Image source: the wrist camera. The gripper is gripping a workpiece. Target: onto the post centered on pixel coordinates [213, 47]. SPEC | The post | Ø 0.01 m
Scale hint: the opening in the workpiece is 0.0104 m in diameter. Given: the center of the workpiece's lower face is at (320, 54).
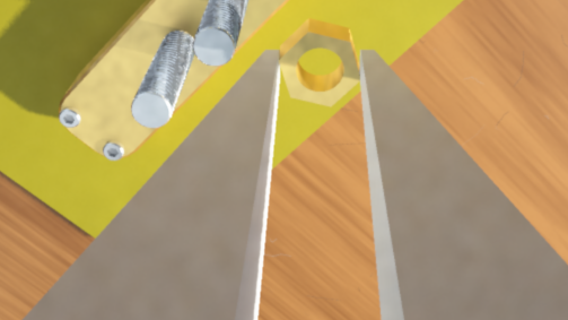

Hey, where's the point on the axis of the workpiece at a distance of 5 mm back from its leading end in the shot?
(320, 63)

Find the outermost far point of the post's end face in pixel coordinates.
(211, 66)

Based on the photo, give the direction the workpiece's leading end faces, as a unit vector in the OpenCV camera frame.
[0.03, -0.45, 0.89]

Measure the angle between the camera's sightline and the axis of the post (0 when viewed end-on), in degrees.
24°

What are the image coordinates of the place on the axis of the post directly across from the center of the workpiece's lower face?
(213, 47)

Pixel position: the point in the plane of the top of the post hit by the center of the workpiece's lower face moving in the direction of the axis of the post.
(320, 54)

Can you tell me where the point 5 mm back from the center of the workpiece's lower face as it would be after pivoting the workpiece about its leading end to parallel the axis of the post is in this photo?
(320, 63)
